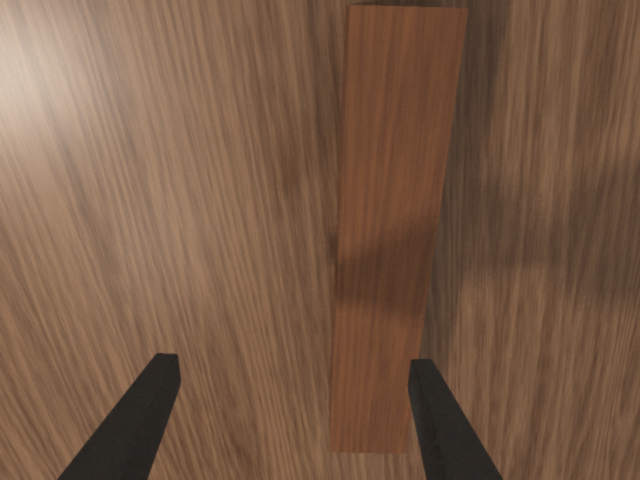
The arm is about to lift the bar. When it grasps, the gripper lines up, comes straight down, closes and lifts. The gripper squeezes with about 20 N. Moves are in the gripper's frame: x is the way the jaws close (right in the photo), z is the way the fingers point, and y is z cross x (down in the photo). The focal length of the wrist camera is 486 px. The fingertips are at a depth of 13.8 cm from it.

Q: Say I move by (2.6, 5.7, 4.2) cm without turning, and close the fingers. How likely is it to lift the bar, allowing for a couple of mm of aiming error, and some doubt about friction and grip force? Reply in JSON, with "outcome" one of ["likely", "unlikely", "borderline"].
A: {"outcome": "borderline"}

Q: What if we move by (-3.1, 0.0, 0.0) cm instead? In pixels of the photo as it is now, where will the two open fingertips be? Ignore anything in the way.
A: (71, 365) and (301, 370)

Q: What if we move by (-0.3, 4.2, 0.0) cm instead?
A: (183, 472) and (385, 476)
